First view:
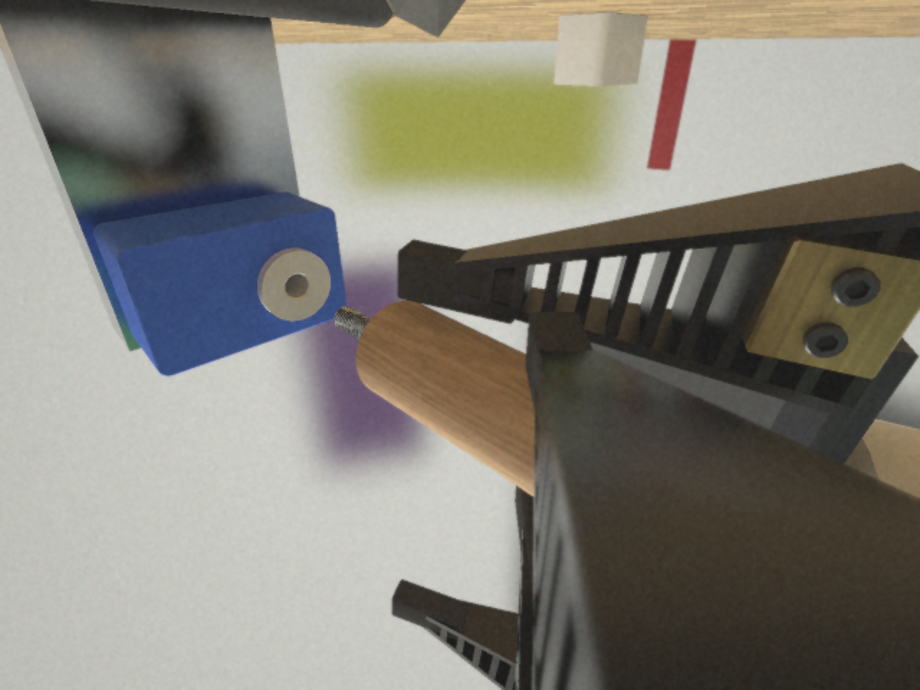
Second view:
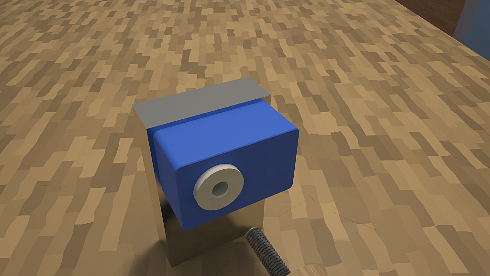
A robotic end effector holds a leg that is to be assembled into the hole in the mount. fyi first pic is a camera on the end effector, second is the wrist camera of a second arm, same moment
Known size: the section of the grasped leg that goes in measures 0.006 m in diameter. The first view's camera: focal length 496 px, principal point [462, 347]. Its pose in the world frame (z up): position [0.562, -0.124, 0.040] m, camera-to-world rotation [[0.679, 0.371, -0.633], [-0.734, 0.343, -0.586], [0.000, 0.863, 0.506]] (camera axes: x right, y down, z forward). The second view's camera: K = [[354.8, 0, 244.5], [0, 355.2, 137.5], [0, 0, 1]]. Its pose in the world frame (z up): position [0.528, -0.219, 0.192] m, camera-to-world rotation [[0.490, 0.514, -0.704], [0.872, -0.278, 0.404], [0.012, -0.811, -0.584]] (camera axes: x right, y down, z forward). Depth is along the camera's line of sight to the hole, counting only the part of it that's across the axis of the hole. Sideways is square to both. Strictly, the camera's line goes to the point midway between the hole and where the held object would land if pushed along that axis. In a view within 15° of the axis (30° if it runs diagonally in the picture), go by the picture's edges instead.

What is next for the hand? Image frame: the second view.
Swing the leg's back end 2° toward the camera, pivoting on its tip. Move the leg 0.05 cm away from the camera. Then push it straight in.
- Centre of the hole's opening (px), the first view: [298, 286]
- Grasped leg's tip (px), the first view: [344, 317]
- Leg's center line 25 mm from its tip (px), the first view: [404, 351]
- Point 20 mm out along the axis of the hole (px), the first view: [335, 310]
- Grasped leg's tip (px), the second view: [252, 232]
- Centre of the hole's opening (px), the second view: [220, 189]
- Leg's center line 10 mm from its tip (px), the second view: [268, 255]
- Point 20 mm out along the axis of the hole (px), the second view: [246, 225]
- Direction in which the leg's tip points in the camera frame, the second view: [-0.49, -0.55, 0.68]
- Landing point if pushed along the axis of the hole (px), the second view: [220, 188]
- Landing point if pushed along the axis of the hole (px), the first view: [298, 288]
